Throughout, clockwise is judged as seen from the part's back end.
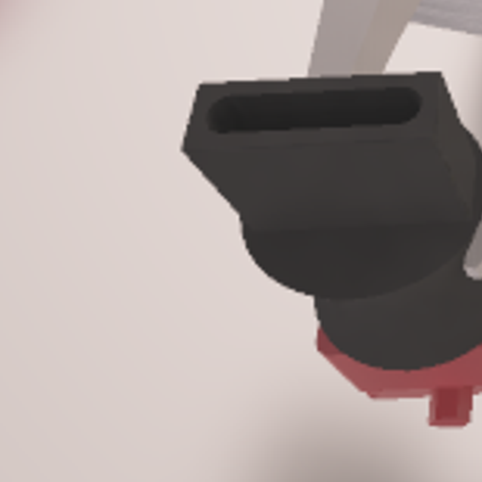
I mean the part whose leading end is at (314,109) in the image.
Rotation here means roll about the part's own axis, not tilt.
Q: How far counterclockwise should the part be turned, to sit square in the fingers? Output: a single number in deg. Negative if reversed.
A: 14
